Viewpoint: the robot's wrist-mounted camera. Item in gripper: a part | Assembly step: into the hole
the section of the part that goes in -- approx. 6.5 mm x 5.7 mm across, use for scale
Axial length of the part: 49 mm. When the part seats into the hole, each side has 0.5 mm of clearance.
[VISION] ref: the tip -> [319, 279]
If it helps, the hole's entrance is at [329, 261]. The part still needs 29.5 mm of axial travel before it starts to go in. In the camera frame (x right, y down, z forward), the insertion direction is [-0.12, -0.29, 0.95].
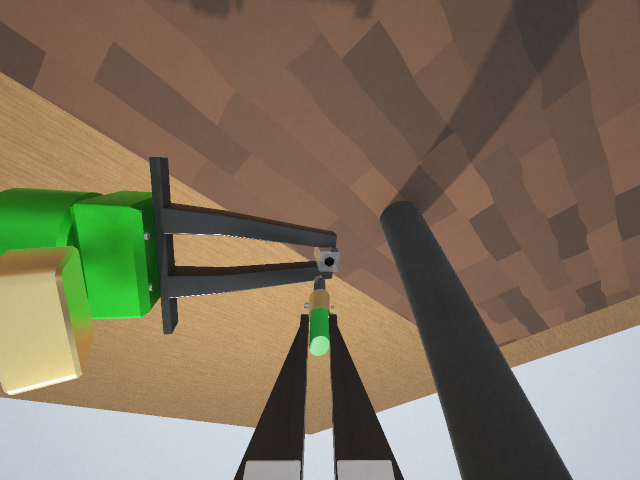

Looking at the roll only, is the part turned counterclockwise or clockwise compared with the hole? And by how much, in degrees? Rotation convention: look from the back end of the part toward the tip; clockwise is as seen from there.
Hard to tell from this view: probably between 21° clockwise and 8° counterclockwise. I'd look again from closer, or from another side.

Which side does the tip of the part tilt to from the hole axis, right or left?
right

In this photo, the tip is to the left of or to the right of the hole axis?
left

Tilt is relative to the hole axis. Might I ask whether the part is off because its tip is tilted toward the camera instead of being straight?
Yes

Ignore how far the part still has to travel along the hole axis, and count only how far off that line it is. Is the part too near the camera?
Yes

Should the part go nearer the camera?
No
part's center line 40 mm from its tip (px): [319, 331]
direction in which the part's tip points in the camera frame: [0.00, -0.52, 0.86]
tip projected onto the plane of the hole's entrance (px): [314, 261]
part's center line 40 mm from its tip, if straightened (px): [329, 315]
